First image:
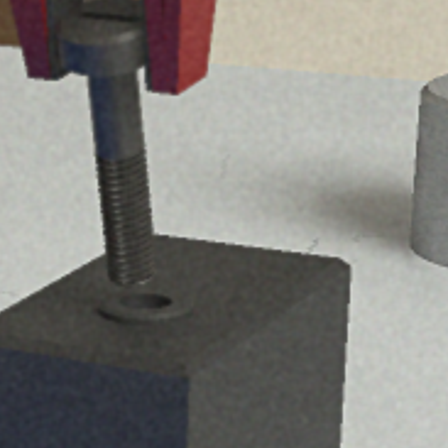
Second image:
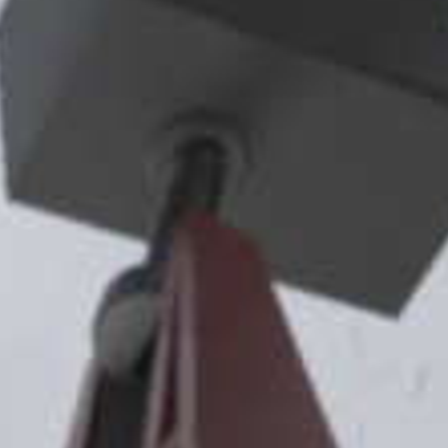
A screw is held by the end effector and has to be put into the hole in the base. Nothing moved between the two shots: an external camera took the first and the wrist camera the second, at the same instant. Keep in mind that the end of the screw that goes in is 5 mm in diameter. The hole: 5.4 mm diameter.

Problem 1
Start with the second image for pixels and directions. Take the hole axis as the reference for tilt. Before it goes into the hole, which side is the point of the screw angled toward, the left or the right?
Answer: It's angled toward the right.
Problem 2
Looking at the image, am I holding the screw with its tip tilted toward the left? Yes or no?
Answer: No
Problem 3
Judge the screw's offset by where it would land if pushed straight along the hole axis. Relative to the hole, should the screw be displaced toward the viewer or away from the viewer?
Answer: Away from the viewer
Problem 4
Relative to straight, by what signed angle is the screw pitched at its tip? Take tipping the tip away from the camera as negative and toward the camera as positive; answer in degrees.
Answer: -9.7°
